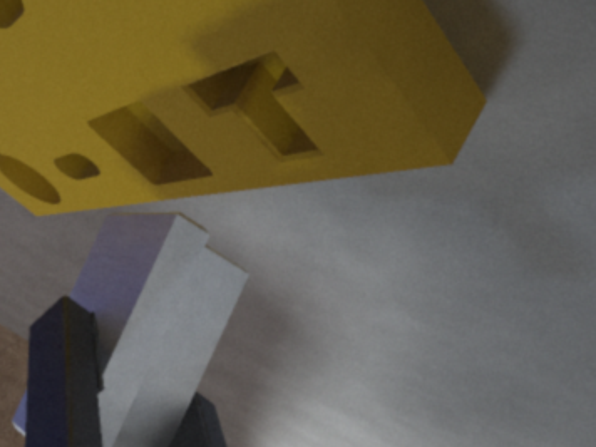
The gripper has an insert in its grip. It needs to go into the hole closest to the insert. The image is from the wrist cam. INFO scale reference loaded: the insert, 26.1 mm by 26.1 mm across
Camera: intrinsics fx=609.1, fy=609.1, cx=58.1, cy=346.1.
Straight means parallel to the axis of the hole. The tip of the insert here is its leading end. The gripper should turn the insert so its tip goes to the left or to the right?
So the tip goes to the right.
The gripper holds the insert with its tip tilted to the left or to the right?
The tip is tilted to the left.
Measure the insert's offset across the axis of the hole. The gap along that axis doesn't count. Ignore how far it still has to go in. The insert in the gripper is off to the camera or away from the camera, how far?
To the camera, 5.6 mm.
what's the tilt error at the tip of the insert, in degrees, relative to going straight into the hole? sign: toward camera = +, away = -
+7°
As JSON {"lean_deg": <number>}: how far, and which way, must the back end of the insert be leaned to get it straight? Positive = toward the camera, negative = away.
{"lean_deg": 7}
